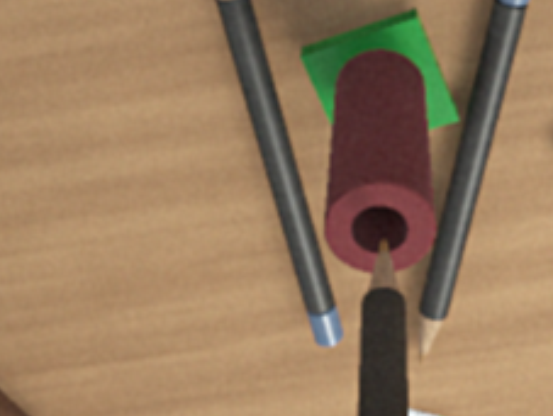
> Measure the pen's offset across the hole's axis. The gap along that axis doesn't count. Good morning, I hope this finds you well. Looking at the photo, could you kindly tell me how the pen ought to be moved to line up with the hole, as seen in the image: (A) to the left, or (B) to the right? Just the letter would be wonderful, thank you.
A
